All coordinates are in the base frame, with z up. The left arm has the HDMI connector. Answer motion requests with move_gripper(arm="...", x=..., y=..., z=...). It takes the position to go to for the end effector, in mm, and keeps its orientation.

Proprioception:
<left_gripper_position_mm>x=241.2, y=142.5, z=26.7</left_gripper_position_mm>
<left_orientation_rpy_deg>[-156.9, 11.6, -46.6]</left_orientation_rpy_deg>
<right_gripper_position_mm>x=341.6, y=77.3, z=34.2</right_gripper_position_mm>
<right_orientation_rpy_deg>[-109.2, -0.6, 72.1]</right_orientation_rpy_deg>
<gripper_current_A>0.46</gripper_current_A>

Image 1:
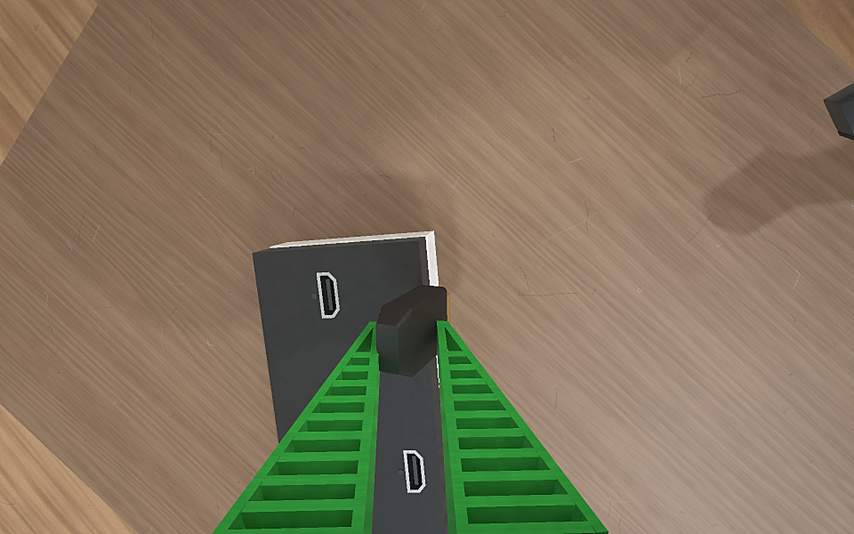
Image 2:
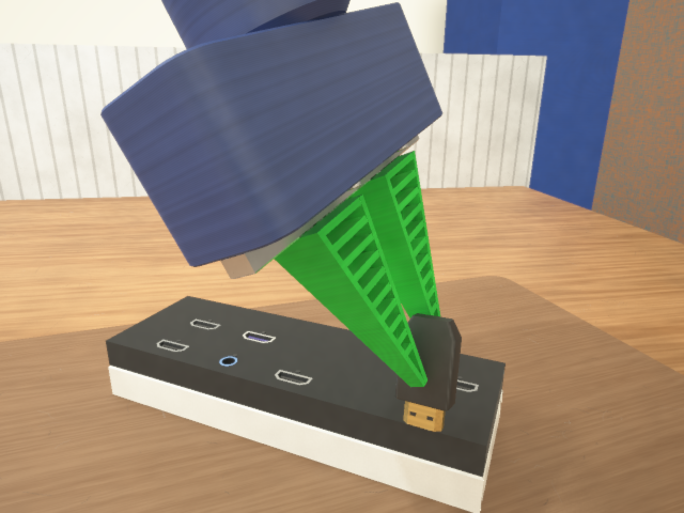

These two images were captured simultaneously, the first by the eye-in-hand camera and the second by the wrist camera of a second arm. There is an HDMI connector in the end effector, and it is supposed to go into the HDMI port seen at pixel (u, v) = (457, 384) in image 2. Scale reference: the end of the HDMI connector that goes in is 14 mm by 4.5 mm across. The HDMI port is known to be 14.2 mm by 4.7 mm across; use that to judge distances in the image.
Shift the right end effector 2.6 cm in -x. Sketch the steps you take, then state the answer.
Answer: Now at x=341.6, y=77.3, z=34.2
Move by x=-26.0, y=0.0, z=0.0
x: 341.6 - 26.0 = 315.6
y: 77.3 + 0.0 = 77.3
z: 34.2 + 0.0 = 34.2
So: move_gripper(arm="right", x=315.6, y=77.3, z=34.2)

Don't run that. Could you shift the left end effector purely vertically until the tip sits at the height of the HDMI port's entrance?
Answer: move_gripper(arm="left", x=241.2, y=142.5, z=19.5)
